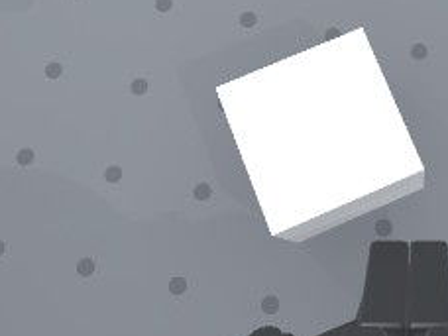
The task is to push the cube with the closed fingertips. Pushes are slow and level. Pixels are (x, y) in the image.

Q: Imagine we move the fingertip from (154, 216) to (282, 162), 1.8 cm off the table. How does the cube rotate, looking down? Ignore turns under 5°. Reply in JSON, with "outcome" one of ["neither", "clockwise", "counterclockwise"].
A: {"outcome": "neither"}
